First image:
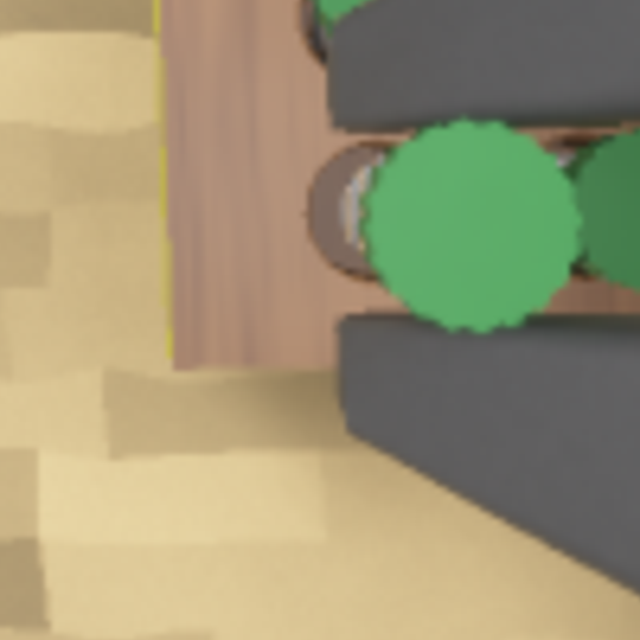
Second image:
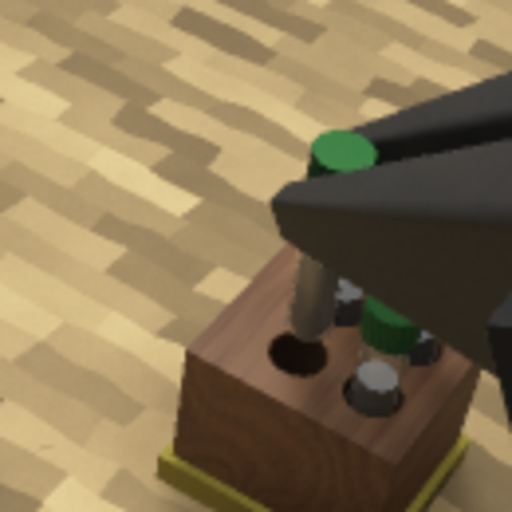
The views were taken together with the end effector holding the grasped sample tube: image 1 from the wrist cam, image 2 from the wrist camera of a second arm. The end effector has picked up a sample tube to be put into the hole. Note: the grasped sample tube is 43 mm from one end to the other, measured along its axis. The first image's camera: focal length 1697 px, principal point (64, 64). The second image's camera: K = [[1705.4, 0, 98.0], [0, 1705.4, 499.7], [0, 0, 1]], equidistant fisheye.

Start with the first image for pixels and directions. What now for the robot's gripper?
It's lined up and straight, so slide it straight in.
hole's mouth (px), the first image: (379, 212)
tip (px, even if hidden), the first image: (398, 213)
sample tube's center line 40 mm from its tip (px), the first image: (465, 224)
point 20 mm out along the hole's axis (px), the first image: (401, 216)
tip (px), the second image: (308, 326)
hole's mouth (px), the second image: (298, 353)
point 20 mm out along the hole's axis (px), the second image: (313, 278)
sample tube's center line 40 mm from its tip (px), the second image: (341, 164)
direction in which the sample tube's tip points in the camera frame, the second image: [-0.05, 0.61, 0.79]
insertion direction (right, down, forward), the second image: [-0.05, 0.61, 0.79]
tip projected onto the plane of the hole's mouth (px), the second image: (302, 355)
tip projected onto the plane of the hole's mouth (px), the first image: (390, 211)

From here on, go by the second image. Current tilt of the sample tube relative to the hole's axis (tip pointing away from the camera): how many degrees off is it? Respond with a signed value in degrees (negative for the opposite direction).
0
